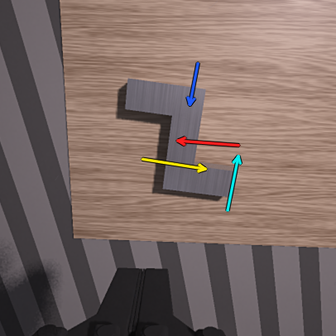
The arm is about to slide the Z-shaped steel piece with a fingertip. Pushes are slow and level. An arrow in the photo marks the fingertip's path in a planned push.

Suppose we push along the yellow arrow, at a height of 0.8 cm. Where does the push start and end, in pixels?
From (142, 159) to (205, 169)

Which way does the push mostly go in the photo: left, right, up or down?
right

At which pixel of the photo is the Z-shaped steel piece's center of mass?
(182, 139)

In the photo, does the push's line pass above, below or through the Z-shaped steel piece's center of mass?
Below it

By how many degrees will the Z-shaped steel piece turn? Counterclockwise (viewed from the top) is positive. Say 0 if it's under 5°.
36
